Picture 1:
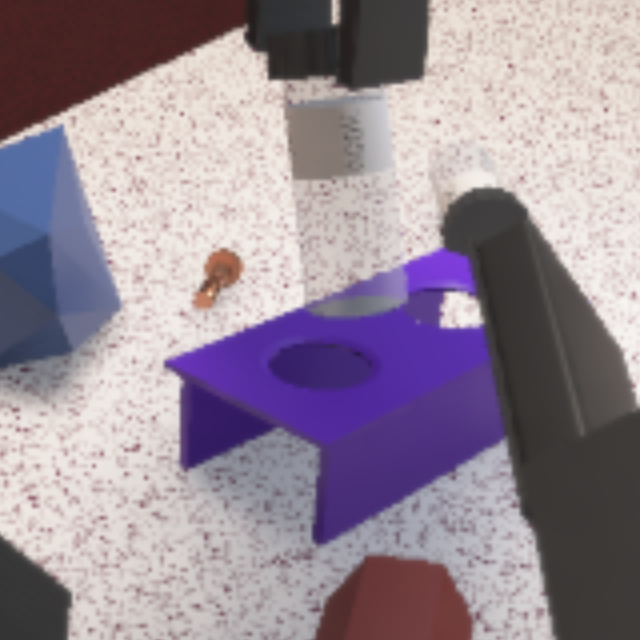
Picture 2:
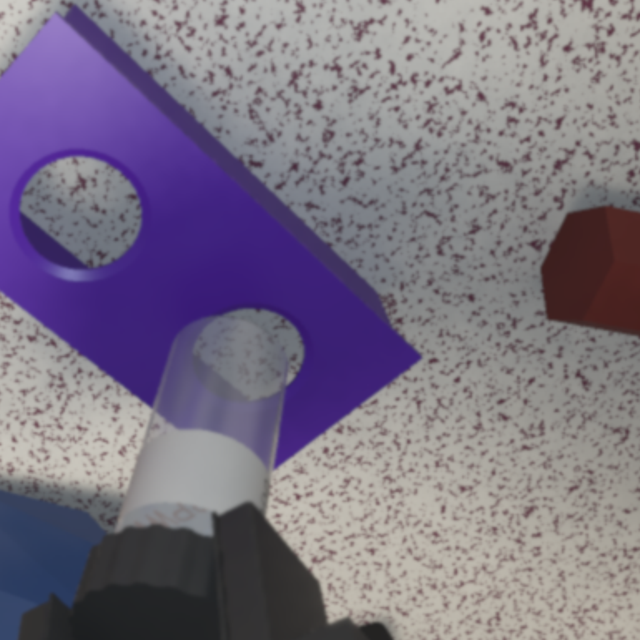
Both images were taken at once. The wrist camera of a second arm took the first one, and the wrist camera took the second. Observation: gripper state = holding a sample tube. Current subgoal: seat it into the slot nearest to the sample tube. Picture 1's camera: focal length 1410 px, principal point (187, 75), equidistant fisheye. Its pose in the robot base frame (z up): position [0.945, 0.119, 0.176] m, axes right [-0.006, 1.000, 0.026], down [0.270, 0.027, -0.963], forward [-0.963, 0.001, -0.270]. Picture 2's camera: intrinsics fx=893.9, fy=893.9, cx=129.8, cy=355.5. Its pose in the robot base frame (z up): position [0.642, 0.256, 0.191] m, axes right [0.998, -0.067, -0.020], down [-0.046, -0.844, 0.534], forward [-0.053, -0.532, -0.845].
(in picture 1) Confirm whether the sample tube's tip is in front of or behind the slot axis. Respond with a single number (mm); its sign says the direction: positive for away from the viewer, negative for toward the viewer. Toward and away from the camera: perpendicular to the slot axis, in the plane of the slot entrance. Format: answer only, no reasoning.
5.8
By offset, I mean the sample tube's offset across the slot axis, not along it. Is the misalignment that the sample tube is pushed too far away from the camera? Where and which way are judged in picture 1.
Yes
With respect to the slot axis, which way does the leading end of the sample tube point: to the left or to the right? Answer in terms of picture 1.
right
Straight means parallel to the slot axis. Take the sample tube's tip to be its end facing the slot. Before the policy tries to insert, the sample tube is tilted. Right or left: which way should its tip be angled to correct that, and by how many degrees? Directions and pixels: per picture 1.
Left, 10 degrees
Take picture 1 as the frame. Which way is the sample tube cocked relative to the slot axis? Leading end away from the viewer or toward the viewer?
toward
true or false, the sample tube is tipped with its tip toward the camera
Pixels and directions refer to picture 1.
true
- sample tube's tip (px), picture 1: (356, 307)
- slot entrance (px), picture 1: (320, 362)
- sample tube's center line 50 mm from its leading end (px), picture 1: (334, 90)
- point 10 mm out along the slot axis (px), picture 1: (323, 322)
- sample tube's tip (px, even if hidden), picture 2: (229, 359)
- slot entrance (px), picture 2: (248, 359)
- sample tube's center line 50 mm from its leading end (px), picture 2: (182, 564)
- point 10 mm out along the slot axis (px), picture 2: (252, 386)
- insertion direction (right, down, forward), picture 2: [0.02, -0.53, 0.85]
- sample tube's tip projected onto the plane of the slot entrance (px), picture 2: (225, 329)
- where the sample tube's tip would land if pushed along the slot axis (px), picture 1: (353, 352)
